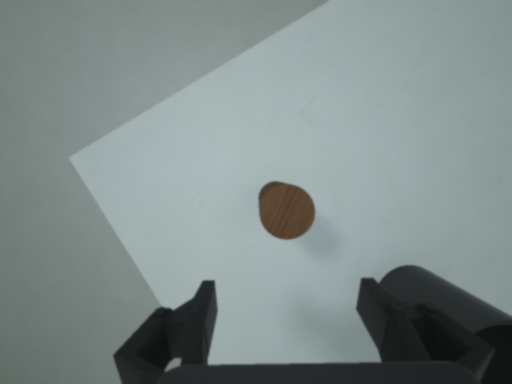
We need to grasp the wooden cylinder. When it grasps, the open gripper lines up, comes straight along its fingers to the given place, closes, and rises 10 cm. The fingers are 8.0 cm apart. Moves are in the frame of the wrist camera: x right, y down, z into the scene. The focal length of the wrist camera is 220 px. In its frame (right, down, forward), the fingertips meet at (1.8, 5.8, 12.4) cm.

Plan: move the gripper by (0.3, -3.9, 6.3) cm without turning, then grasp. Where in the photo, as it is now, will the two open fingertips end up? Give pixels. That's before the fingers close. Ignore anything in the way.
(233, 215) and (327, 213)

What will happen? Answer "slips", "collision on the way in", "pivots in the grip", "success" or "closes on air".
success
